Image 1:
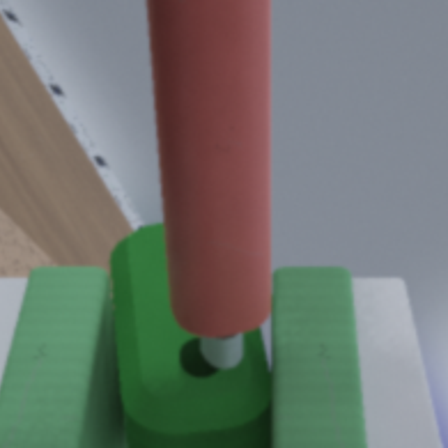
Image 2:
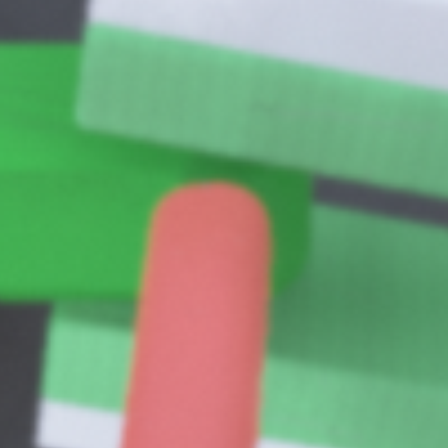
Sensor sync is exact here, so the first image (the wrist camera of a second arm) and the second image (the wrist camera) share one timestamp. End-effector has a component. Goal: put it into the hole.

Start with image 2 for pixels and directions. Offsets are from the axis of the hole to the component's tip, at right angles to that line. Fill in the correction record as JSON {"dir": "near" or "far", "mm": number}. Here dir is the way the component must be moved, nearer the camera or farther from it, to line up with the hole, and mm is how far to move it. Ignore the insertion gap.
{"dir": "far", "mm": 2}
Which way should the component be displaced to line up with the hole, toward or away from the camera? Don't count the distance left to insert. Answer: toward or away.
away
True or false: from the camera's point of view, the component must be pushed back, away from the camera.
True
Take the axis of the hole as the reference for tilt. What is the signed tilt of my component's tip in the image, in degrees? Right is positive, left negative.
3°
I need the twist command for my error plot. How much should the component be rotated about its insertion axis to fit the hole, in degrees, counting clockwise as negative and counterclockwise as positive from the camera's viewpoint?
-8°
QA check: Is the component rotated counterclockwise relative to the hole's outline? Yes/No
Yes
